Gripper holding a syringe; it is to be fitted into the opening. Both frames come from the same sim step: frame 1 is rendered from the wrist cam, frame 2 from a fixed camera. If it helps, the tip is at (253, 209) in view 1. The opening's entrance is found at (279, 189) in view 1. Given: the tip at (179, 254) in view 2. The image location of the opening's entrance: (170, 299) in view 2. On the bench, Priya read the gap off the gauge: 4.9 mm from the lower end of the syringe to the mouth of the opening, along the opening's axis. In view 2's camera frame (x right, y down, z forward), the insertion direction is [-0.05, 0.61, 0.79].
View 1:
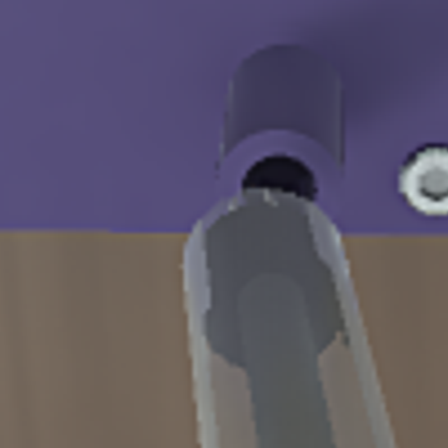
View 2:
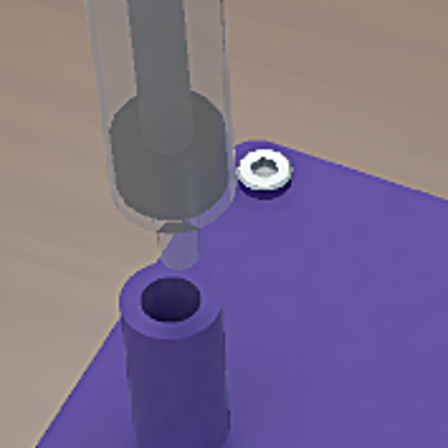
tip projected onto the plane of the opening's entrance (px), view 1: (255, 184)
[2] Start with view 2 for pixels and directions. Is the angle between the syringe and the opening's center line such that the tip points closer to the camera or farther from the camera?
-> farther
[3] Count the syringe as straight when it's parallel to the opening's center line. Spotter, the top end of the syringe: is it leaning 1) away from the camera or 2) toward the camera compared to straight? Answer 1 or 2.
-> 2
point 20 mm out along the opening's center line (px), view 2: (157, 155)
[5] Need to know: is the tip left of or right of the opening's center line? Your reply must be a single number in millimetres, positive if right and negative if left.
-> 1.2
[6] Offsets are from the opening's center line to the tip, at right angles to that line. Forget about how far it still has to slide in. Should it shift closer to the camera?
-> Yes
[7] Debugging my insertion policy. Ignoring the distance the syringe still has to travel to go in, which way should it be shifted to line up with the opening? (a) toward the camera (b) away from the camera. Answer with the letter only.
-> a
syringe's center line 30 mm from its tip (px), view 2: (160, 50)
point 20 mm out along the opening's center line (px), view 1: (271, 299)
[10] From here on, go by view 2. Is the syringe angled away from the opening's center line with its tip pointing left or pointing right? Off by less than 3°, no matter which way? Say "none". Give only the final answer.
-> none
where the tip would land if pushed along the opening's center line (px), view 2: (182, 288)
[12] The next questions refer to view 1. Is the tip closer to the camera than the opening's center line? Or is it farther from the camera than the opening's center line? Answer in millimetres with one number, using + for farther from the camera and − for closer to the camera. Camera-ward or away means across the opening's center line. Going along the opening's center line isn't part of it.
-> -0.2
